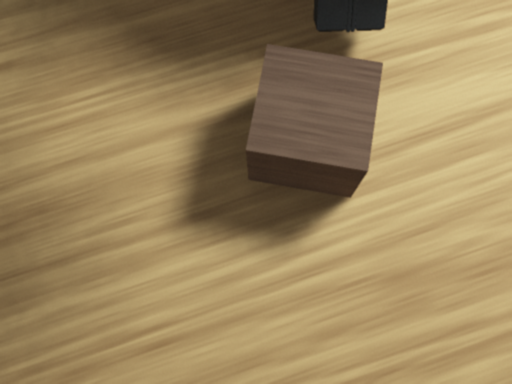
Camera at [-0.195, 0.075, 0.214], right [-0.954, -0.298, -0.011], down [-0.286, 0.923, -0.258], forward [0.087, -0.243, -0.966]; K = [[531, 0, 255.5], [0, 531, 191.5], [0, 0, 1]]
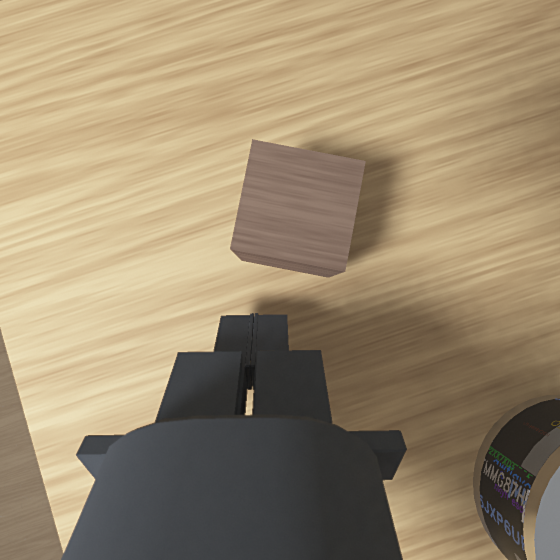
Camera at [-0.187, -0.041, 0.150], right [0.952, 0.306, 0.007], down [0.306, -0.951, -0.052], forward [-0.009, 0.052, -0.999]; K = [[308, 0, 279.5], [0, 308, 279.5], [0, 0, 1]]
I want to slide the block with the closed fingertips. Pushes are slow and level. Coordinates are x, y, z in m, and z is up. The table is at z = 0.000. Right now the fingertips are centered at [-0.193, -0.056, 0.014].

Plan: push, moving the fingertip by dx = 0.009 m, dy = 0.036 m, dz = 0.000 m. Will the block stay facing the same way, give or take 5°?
No.

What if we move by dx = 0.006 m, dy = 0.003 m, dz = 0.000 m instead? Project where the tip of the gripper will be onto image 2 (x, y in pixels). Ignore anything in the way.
[271, 322]
